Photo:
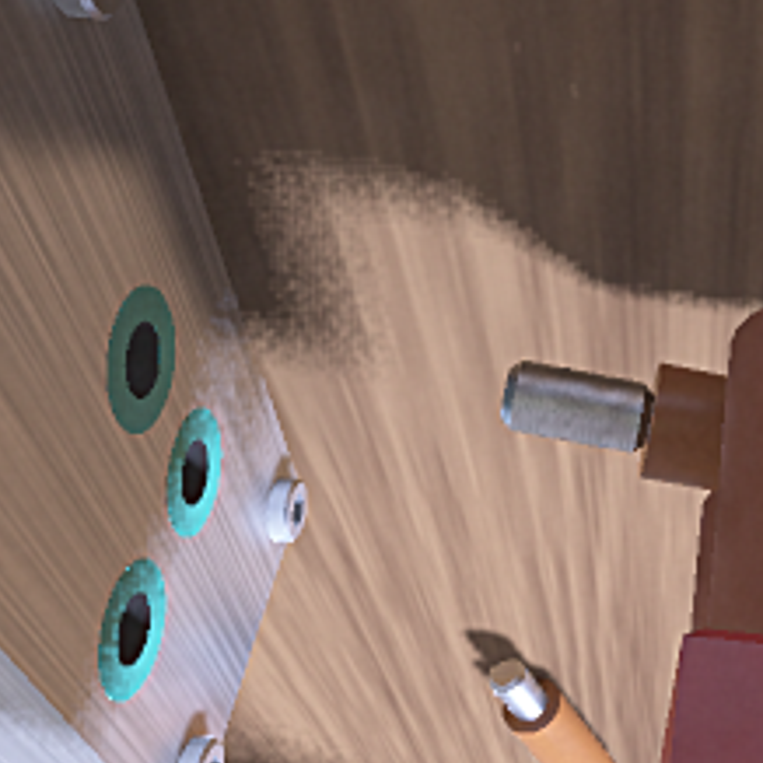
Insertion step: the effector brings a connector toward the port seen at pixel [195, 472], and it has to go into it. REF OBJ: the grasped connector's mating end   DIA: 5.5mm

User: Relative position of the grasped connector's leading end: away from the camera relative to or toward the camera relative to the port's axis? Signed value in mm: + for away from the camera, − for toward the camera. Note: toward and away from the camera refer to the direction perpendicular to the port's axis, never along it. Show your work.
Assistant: Tip at (505, 393), port at (195, 472)
Gap along the axis ≈ 26.6 mm
Pushed straight in, it lands at (143, 349)
Its miss has a component of 65.3 px toward the camera
Scale that way ≈ 5.32 px/mm
Offset = 65.3 / 5.32 = 12.3 mm
So: -12.3
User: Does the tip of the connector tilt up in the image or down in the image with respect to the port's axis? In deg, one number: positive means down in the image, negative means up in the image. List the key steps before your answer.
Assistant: Tip at (505, 393)
10 mm back along its center line: (636, 417)
If it were straight, that would be at (637, 409)
The difference has a component of 8.2 px down in the image
At about 13.09 px/mm, that's 8.2 / 13.09 = 0.6 mm
Its rear end leans asin(0.6 / 10) = 3° that way, so its tip points up in the image
So: -3
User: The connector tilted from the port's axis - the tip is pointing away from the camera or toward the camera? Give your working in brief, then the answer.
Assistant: If it were straight, the connector would be seen about 82° from end-on
It's seen about 86° from end-on
Its rear end leans 86 - 82 = 4° away from the camera, so its tip points toward the camera
So: Toward
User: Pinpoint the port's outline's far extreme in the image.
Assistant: (208, 472)
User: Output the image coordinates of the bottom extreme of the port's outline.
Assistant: (191, 506)
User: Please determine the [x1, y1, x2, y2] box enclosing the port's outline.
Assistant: [180, 438, 208, 506]
